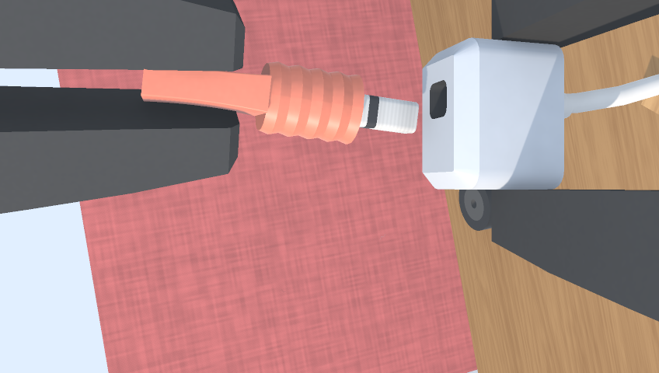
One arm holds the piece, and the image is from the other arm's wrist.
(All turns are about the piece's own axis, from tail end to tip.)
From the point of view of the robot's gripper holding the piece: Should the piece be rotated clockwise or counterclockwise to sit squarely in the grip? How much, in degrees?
30° clockwise
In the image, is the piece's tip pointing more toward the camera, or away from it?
Away
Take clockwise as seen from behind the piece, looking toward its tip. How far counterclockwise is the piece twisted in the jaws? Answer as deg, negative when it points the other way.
+30
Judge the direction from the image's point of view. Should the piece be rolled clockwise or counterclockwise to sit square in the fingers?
Clockwise
